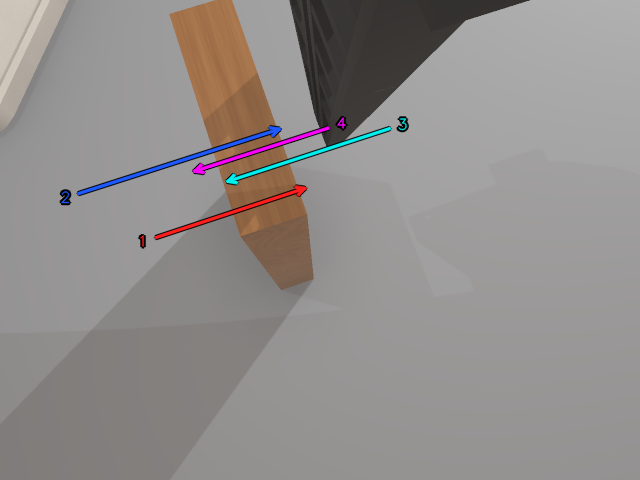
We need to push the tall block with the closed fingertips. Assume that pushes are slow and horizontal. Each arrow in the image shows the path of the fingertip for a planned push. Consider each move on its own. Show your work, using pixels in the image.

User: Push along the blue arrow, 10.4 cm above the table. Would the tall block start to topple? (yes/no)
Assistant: Center of mass: (263, 186)
Path: (78, 193) to (279, 129)
The push is 10.4 cm up, and the edge of the base is 0.8 cm past the center of mass.
Tipping takes table friction over about 0.1, and most tables have more.
Answer: yes

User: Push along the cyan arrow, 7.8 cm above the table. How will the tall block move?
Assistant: Center of mass: (263, 186)
Path: (389, 128) to (227, 181)
The push is 7.8 cm up, and the edge of the base is 0.8 cm past the center of mass.
Tipping takes table friction over about 0.1, and most tables have more.
Answer: It starts to tip over.
